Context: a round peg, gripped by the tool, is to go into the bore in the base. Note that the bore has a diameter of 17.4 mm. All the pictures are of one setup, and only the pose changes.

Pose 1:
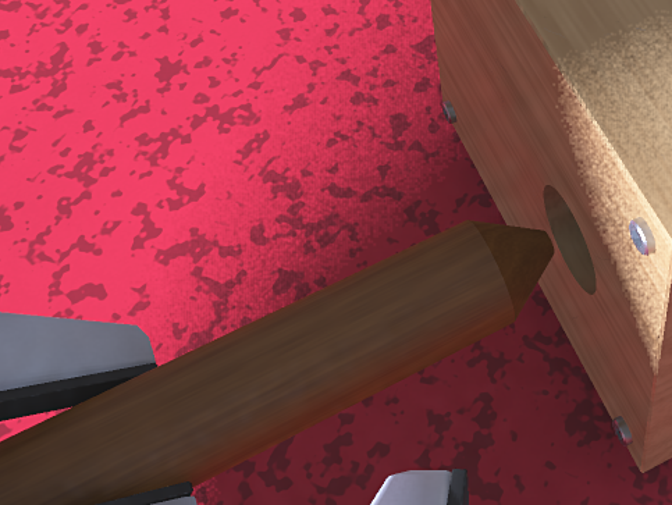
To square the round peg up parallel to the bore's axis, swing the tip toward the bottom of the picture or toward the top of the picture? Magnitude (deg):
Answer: 2 degrees down
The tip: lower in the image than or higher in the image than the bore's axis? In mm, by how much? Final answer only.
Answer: 0.9 mm higher
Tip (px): (548, 241)
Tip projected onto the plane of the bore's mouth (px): (570, 232)
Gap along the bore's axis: 3.5 mm

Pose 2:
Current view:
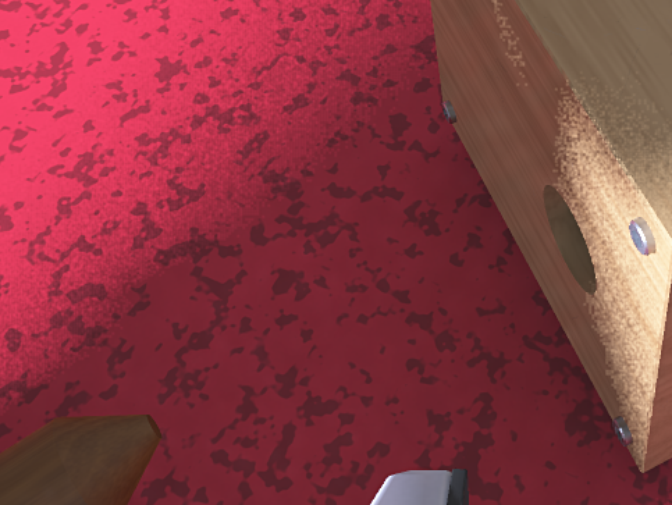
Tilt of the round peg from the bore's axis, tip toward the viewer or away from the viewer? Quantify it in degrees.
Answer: 5 degrees toward
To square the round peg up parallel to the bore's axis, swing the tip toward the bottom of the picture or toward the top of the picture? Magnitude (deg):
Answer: 10 degrees down
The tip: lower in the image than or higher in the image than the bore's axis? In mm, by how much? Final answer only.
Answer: 0.1 mm lower
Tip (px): (154, 426)
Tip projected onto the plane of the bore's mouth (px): (566, 241)
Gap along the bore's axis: 61.3 mm

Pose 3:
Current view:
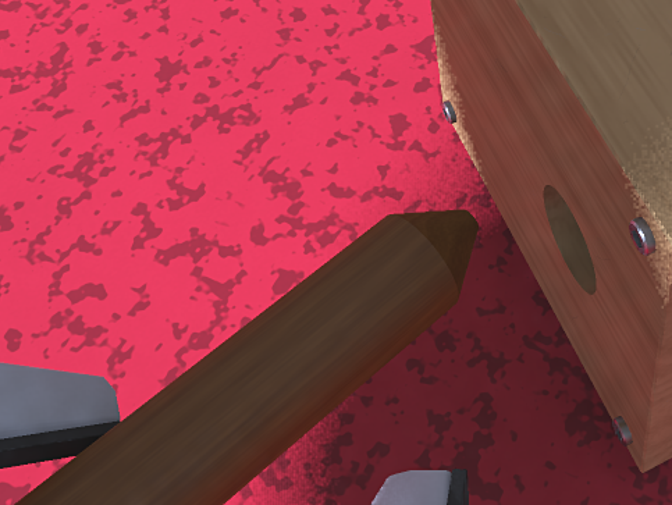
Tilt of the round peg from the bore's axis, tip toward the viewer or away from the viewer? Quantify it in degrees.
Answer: 12 degrees away
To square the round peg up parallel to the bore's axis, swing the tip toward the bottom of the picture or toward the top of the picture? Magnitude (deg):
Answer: 15 degrees down
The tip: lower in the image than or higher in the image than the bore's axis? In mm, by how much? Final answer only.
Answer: 8.5 mm higher
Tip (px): (470, 219)
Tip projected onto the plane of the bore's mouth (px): (546, 186)
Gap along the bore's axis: 12.4 mm

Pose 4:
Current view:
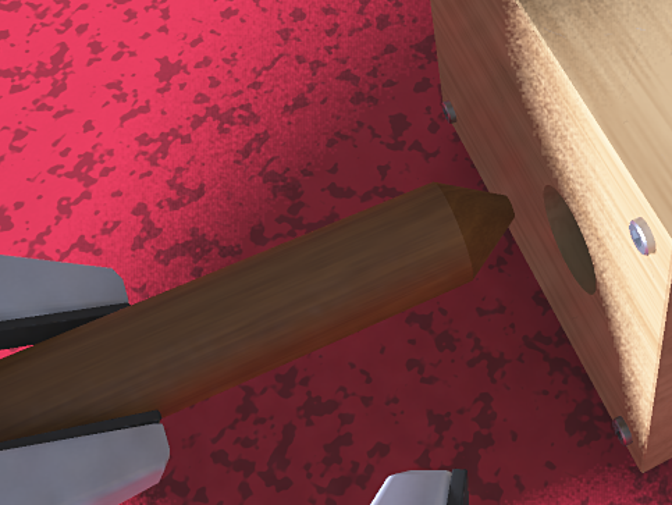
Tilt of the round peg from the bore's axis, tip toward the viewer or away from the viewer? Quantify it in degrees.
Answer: 0 degrees
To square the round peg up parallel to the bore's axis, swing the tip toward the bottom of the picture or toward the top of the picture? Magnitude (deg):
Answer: 0 degrees
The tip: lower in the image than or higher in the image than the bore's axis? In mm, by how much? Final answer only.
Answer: 8.1 mm higher
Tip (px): (509, 206)
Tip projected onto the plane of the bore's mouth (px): (539, 193)
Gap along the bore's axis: 5.1 mm

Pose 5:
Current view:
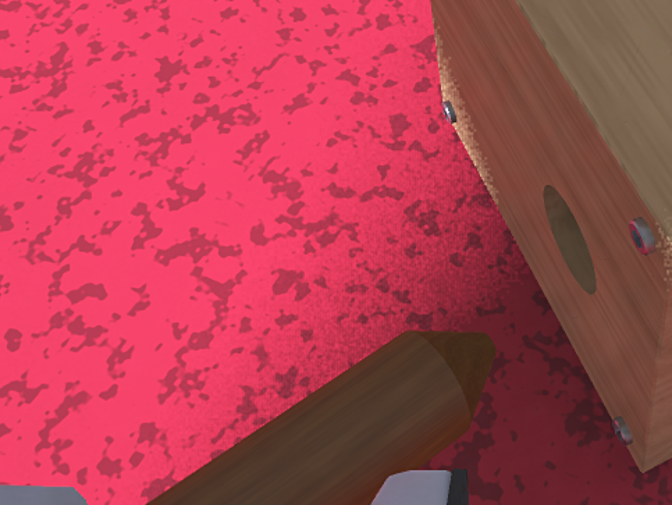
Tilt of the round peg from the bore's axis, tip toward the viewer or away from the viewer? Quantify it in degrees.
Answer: 15 degrees away
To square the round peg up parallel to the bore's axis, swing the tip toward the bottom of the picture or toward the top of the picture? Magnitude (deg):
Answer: 9 degrees down
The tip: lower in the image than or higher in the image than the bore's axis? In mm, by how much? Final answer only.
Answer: 8.6 mm lower
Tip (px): (488, 343)
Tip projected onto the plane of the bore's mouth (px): (594, 293)
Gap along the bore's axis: 17.0 mm

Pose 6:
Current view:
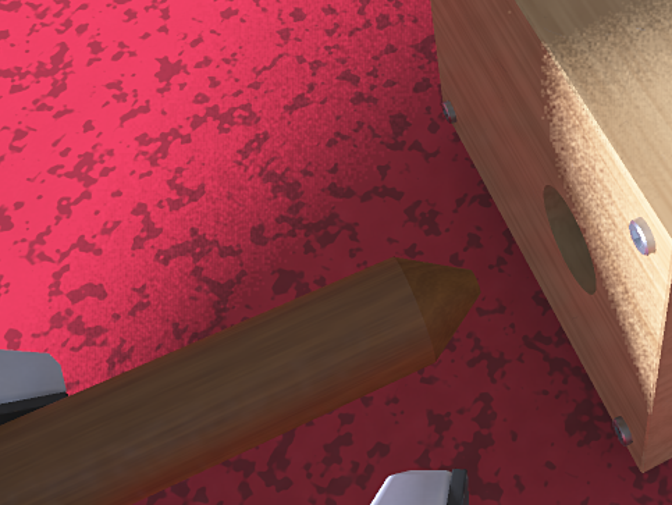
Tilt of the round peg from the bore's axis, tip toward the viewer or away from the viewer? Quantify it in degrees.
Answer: 0 degrees
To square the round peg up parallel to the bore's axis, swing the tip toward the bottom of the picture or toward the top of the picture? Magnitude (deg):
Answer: 0 degrees
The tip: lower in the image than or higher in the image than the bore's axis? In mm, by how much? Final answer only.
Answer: 0.0 mm
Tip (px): (475, 281)
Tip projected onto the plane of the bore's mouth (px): (569, 239)
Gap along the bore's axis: 15.1 mm

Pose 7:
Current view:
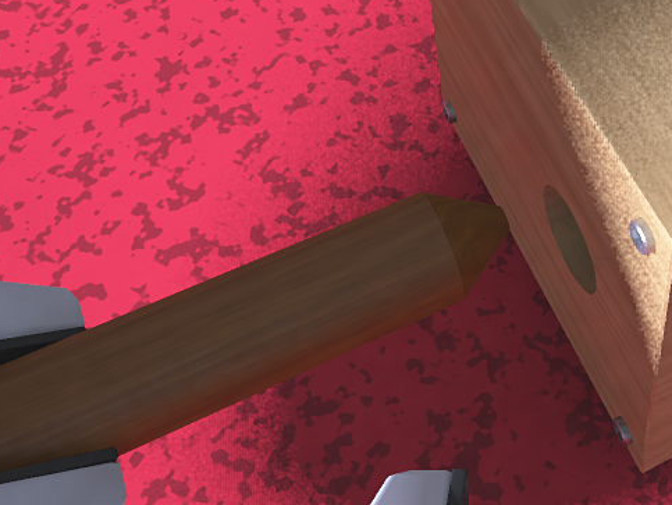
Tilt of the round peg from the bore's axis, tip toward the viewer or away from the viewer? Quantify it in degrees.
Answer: 0 degrees
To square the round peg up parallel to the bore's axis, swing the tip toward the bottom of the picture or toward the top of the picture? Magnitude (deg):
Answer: 0 degrees
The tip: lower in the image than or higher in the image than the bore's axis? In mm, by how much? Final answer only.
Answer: 6.5 mm higher
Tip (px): (504, 218)
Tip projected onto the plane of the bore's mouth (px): (563, 192)
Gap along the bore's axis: 9.3 mm

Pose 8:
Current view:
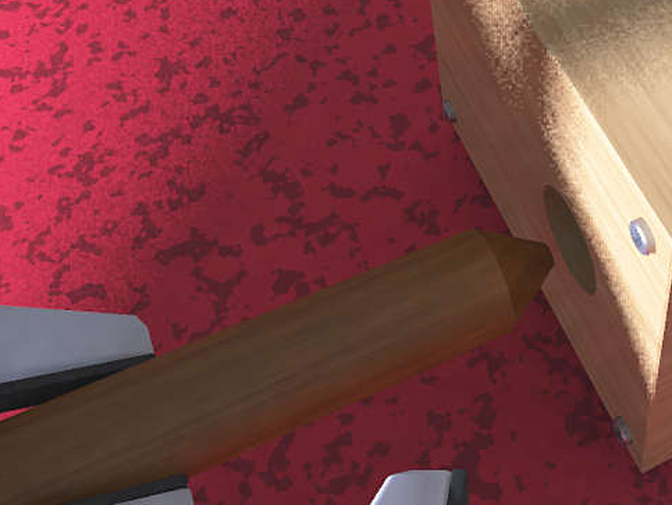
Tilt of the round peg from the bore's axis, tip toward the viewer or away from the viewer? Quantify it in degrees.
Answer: 5 degrees away
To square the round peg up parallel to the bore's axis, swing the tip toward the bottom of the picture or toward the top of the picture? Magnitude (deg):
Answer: 1 degree up
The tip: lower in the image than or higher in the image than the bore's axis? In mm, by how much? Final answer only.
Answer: 0.8 mm lower
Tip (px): (548, 254)
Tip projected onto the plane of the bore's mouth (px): (568, 245)
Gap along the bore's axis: 3.4 mm
